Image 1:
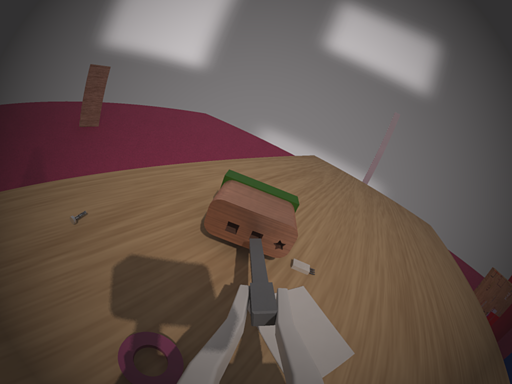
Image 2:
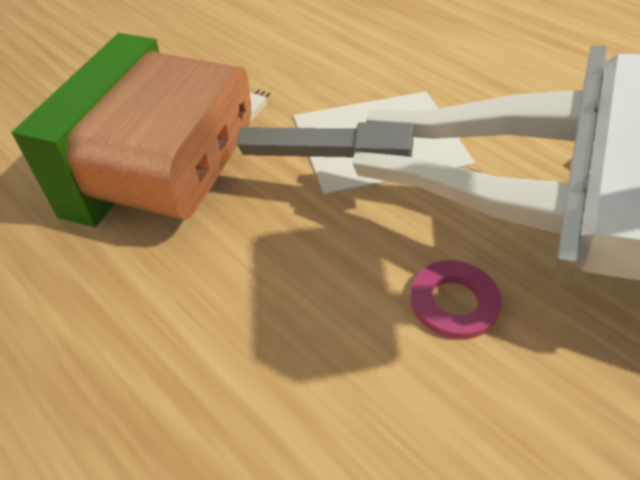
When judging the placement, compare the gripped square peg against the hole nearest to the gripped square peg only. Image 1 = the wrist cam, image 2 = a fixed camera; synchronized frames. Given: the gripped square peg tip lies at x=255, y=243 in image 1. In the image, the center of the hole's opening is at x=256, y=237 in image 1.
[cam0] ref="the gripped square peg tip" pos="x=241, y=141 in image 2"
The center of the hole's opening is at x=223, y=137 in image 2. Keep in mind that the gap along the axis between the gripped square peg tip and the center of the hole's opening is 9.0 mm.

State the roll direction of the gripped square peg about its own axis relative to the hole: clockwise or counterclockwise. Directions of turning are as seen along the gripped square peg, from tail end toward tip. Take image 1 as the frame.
counterclockwise

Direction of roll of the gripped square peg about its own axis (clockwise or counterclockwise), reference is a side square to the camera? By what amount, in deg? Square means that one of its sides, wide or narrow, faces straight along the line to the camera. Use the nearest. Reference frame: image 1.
clockwise, 8 deg

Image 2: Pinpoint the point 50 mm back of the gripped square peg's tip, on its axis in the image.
x=348, y=143

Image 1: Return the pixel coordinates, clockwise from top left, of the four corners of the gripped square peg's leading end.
x=249, y=238, x=261, y=238, x=260, y=247, x=249, y=247

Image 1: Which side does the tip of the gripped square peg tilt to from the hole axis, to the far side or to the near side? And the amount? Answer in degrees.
far side, 5 deg

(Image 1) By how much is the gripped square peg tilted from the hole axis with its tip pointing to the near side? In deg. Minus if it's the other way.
-5

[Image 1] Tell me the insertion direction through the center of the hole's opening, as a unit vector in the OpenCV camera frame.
[0.09, -0.37, 0.92]

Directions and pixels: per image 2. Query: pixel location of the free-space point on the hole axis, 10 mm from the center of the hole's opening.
x=243, y=141

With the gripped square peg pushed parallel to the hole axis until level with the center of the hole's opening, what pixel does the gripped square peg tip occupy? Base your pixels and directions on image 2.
x=223, y=137

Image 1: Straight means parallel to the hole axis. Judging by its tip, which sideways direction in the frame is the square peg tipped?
Left

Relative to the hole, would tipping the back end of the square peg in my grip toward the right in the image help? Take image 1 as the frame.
No

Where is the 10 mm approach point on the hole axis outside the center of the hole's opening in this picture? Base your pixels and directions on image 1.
x=254, y=243

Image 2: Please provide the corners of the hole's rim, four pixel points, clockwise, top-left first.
x=226, y=122, x=229, y=139, x=220, y=152, x=217, y=135

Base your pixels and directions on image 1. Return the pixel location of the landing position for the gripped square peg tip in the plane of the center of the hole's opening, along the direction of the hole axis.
x=256, y=236

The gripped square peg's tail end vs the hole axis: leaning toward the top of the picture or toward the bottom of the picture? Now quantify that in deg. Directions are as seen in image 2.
up, 10 deg
